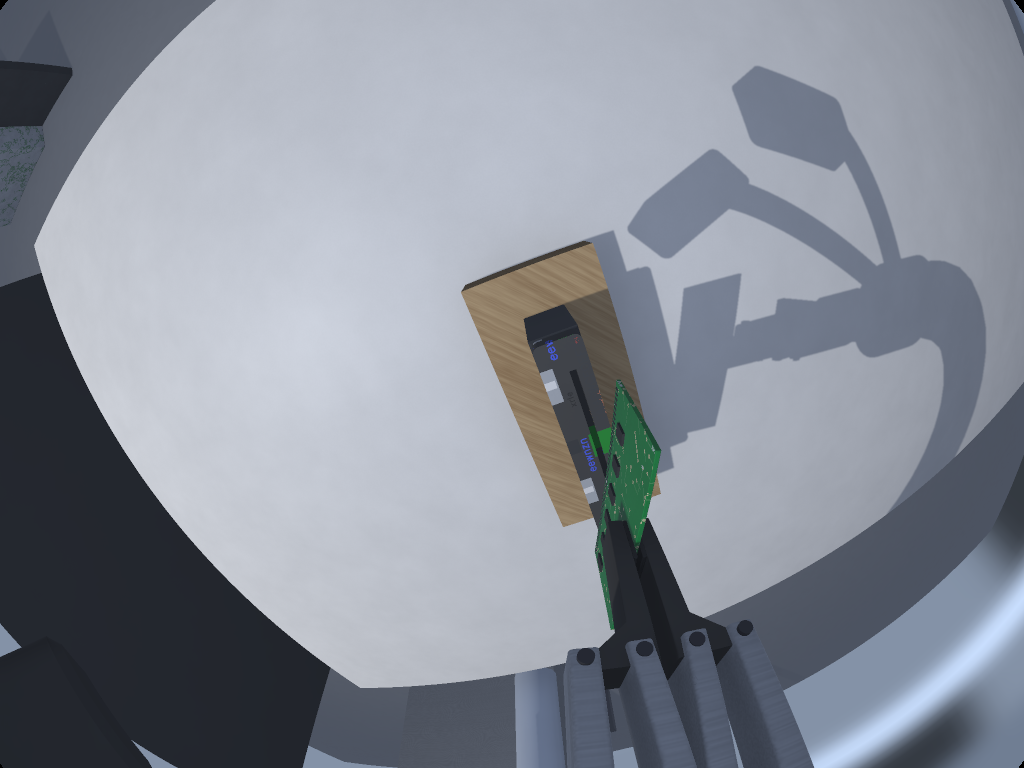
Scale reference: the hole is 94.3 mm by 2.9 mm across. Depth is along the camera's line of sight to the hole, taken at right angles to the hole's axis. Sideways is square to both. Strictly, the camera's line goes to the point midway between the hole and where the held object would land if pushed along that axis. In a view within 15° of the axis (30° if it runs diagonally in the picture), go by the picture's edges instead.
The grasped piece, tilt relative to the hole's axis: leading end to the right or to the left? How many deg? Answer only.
1.2° right
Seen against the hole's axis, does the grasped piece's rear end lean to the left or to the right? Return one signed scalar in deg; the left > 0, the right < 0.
+1.2
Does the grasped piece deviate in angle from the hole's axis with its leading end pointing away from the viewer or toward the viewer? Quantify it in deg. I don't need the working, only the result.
1.1° toward
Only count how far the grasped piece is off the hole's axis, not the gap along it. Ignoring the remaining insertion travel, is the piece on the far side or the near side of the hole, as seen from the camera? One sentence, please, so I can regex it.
It is on the far side.
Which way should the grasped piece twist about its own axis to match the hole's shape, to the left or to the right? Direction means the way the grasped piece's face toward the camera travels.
left
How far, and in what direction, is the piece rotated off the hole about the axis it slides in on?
19.5 degrees clockwise
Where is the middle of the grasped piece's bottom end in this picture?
(607, 479)
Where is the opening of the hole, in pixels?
(603, 462)
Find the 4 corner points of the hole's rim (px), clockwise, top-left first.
(570, 374), (577, 371), (626, 527), (620, 529)
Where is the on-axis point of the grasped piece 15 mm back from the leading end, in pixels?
(614, 502)
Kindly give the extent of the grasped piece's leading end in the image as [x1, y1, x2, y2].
[595, 385, 619, 548]
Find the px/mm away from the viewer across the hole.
1.8
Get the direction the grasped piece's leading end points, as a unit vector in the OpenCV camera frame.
[0.00, -0.42, 0.91]
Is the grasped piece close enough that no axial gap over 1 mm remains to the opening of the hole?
no
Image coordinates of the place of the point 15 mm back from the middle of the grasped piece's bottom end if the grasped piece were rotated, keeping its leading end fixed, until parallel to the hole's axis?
(615, 501)
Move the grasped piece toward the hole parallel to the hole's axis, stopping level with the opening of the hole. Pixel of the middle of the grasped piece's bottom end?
(601, 464)
